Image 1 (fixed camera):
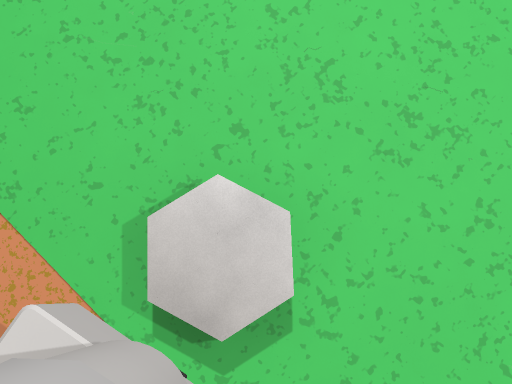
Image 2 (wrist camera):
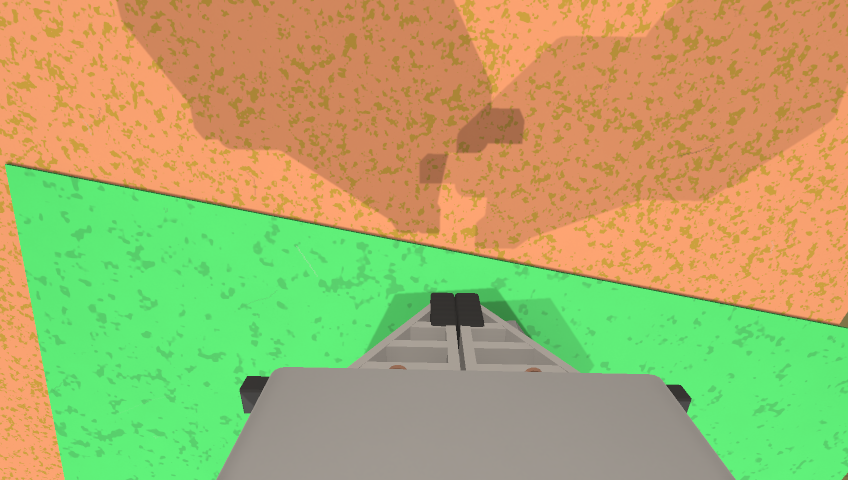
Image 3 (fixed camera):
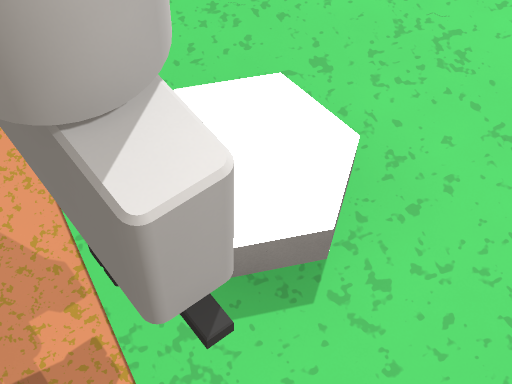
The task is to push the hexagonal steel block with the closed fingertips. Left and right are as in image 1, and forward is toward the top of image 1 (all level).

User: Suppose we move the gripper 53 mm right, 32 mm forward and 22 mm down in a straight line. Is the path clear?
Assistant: No
